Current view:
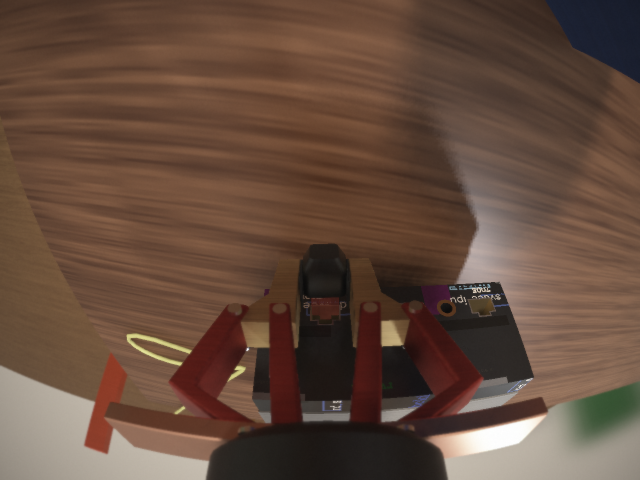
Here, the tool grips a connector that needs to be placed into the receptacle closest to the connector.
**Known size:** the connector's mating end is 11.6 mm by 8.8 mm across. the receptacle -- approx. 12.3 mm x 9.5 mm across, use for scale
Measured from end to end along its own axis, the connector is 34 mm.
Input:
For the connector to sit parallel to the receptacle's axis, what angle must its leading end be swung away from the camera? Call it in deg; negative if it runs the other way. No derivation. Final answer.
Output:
8
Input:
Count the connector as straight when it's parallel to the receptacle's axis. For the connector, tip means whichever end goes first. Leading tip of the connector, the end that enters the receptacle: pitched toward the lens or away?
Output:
Toward the lens
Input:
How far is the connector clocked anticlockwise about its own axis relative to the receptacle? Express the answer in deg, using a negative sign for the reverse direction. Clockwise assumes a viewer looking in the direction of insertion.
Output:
0
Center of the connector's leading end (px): [325, 310]
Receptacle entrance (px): [325, 312]
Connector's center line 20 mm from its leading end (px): [324, 277]
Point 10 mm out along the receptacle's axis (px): [325, 300]
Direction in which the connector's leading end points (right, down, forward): [0.03, 0.80, 0.59]
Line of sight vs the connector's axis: 41°
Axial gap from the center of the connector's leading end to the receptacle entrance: 2.6 mm
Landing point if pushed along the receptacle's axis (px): [325, 313]
